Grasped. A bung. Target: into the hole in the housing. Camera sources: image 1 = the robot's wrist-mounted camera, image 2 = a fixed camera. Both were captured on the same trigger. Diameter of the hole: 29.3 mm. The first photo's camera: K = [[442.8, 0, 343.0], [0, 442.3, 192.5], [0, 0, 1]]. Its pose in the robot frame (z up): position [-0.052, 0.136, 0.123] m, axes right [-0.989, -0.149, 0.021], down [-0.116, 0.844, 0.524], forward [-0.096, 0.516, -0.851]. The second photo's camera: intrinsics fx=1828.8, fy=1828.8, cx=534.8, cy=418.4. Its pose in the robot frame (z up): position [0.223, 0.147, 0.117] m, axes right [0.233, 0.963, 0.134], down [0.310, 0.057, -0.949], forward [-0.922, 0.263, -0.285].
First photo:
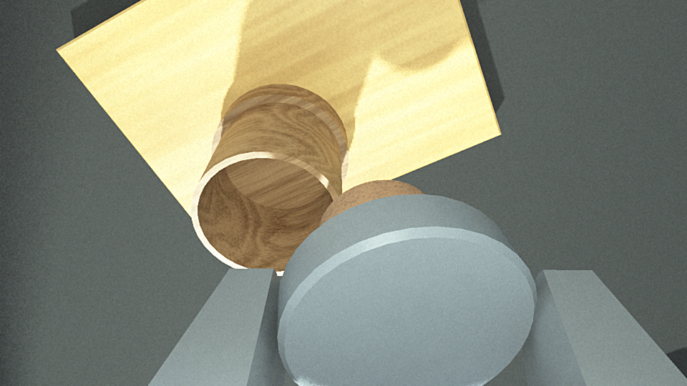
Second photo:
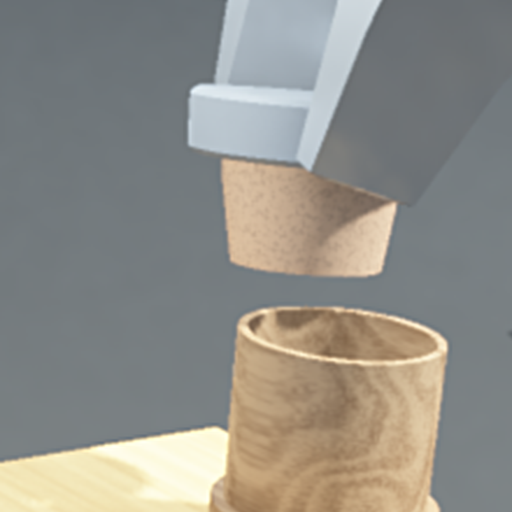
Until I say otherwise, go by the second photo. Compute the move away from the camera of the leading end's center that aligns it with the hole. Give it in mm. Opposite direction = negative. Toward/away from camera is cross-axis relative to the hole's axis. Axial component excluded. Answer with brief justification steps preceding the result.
The second photo: leading end at (306, 264), hole at (343, 334)
The first photo: leading end at (378, 232), hole at (267, 219)
Let g be the gap along the axis, d the offset away from the second photo's camera, and s the offset to the right in the second photo
s ≈ -7.0 mm
In the second photo it looks 10.6 mm out along the axis: 0.97 g + 0.25 d = 10.6
In the first photo it looks 22.1 mm across the axis (right is positive): 1.0 d - 0.04 s = 22.1
Solving: g = 5.3 mm, d = 21.8 mm
Answer: -21.8
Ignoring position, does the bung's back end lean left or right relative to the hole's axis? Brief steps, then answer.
Leading end at (306, 264)
10 mm back along its center line: (310, 203)
If it were straight, that would be at (312, 204)
The difference has a component of 2.2 px left
At about 6.24 px/mm, that's 2.2 / 6.24 = 0.4 mm
Its back end leans asin(0.4 / 10) = 2° that way, so its leading end points right
Answer: left
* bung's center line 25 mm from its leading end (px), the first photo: (407, 327)
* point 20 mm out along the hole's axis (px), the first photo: (253, 285)
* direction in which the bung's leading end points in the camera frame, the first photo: [-0.12, -0.51, 0.85]
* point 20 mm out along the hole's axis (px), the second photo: (357, 205)
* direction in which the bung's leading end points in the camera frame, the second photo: [-0.09, 0.97, 0.20]
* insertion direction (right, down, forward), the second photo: [-0.13, 0.95, 0.29]
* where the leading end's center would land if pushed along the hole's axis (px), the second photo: (302, 295)
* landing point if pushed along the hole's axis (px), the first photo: (376, 217)
